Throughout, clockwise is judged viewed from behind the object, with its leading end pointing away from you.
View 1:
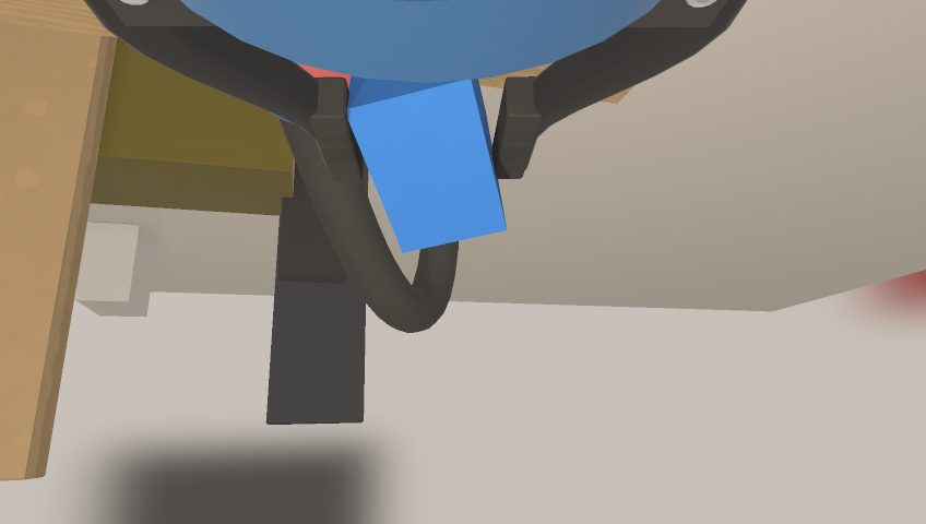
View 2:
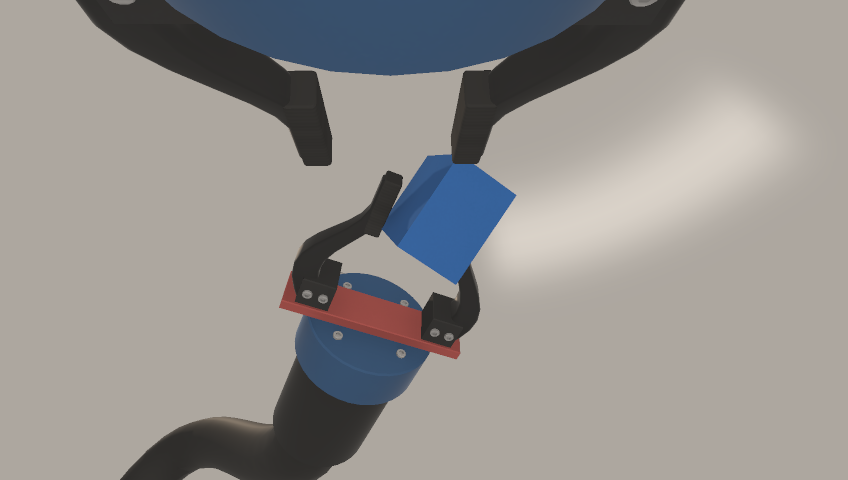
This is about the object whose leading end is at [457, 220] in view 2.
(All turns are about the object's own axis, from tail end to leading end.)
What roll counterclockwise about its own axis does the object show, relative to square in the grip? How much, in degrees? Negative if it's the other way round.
15
